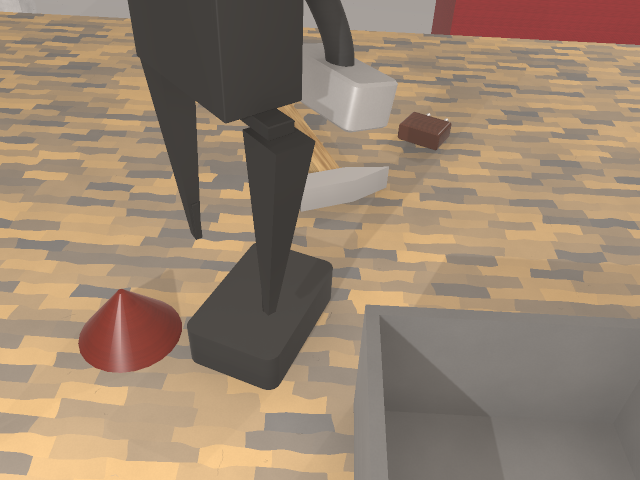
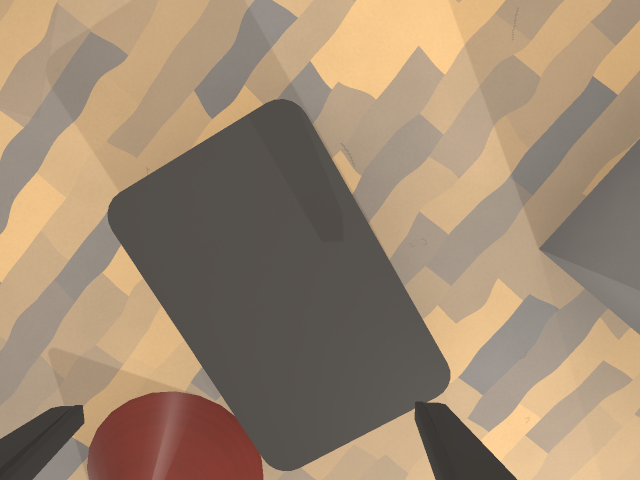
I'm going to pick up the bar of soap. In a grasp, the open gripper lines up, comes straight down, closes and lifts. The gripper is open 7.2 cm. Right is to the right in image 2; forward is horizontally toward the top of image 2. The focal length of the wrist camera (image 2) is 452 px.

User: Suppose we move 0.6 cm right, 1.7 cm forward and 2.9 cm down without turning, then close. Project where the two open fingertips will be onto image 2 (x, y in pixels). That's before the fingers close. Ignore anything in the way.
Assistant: [155, 298] and [418, 295]

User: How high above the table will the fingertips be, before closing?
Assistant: 2.1 cm

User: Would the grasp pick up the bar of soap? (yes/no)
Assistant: yes

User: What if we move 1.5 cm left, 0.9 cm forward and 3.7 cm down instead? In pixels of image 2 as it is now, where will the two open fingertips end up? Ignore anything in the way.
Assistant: [97, 316] and [341, 313]

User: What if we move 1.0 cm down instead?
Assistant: [109, 389] and [407, 386]
